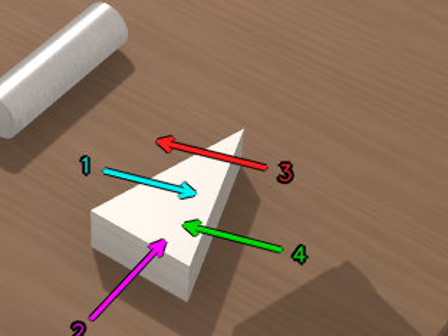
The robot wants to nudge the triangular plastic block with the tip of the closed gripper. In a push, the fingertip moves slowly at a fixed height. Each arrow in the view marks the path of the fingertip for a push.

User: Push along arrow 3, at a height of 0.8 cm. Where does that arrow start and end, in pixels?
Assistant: From (265, 167) to (159, 141)

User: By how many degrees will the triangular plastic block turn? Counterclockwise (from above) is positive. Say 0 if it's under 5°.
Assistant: 44
